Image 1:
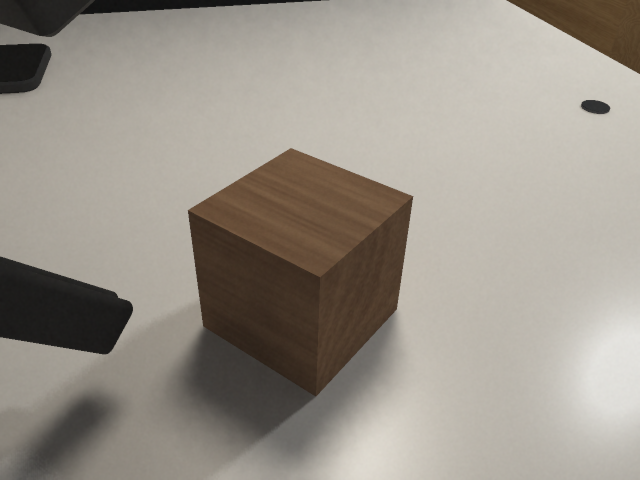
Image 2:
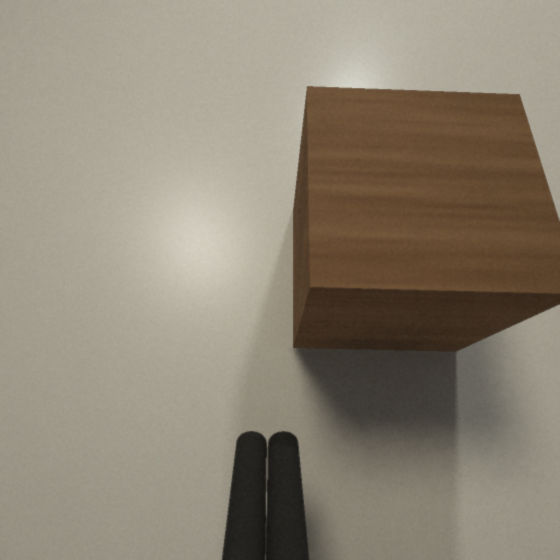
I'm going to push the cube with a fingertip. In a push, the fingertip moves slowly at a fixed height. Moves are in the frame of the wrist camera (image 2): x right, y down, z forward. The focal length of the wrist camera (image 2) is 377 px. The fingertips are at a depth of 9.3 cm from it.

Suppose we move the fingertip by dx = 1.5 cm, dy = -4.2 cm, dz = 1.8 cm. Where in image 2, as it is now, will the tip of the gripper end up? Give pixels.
[320, 291]

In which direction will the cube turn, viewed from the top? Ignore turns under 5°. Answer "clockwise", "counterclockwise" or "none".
clockwise
